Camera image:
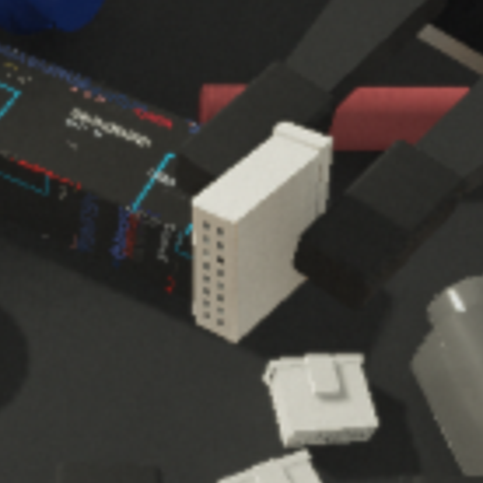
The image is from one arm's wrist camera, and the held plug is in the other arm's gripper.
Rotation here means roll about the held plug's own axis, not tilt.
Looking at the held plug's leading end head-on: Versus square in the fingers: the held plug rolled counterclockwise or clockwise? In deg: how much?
counterclockwise, 15°
